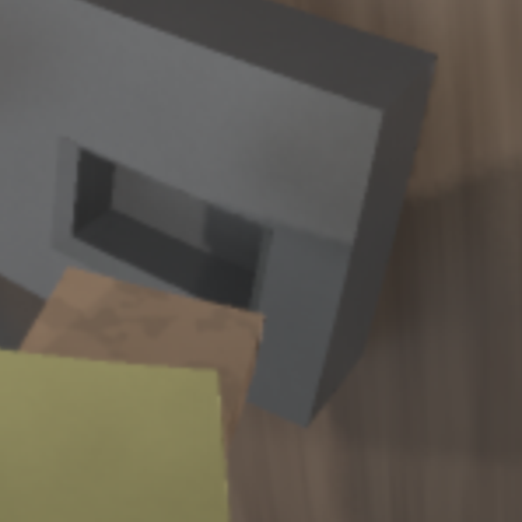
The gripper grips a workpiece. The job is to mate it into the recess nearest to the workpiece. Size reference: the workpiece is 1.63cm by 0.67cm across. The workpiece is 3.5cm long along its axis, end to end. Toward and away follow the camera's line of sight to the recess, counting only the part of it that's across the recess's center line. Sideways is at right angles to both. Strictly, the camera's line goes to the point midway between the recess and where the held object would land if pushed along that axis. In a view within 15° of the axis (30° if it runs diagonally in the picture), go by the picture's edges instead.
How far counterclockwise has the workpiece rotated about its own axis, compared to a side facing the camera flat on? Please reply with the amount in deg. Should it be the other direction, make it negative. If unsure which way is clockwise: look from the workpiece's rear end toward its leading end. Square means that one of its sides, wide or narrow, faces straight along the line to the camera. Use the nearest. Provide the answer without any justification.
+12
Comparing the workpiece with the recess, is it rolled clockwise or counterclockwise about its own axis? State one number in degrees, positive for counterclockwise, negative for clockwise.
0
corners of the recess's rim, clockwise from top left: (69, 152), (256, 236), (239, 327), (62, 242)
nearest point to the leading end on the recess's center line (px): (75, 301)
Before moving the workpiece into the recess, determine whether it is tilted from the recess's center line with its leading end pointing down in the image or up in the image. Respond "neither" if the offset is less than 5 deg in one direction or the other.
up
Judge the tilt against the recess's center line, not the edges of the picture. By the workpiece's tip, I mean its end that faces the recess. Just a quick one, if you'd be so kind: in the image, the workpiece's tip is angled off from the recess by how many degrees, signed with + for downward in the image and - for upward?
-17°
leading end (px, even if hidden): (163, 315)
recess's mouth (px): (152, 240)
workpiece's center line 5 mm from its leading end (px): (145, 356)
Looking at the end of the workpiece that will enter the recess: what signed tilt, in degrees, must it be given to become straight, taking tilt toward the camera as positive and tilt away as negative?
6°
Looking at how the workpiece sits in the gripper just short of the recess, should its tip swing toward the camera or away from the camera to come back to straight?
Its tip should swing 6° toward the camera.
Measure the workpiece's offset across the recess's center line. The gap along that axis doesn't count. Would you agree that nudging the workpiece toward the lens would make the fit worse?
Yes
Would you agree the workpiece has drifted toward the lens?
Yes
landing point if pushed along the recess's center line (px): (237, 248)
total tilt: 17 deg
